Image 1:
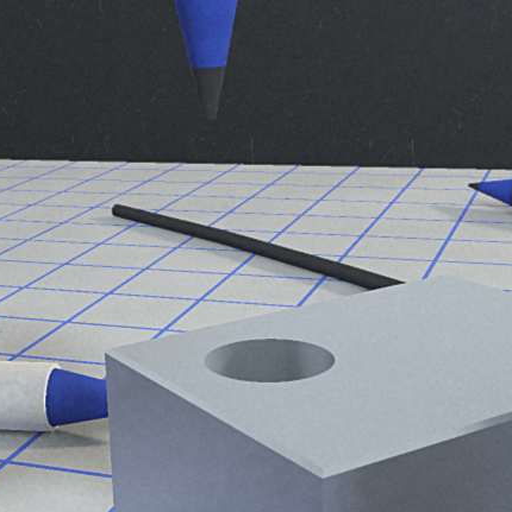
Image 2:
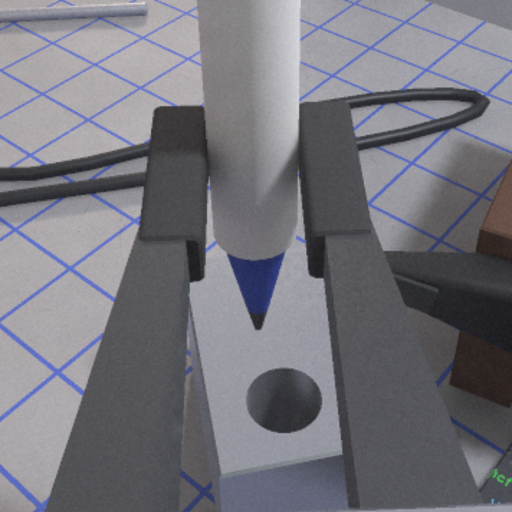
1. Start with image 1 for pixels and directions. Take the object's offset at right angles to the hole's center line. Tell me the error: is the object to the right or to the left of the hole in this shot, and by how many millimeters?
To the left, 6.8 millimeters

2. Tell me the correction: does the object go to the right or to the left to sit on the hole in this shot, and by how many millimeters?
To the right, 6.8 millimeters

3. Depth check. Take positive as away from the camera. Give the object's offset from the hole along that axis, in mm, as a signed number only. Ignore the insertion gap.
+2.7

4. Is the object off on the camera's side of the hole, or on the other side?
the other side
